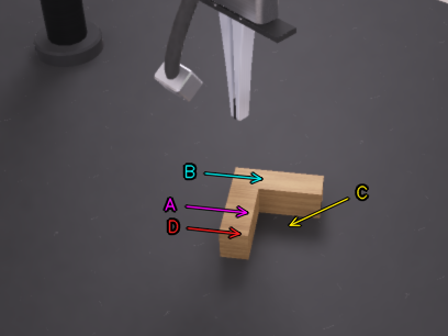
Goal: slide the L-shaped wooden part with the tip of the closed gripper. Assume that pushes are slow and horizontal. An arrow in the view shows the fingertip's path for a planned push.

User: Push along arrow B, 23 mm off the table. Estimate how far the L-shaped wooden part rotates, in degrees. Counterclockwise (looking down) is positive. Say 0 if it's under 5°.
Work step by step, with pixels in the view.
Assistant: The push goes from (205, 173) to (260, 178).
In the view, it goes mostly right.
The center of mass is at (261, 204).
The push's line passes above the center of mass.
Pushing right, above the center of mass, turns it clockwise.
Answer: -26
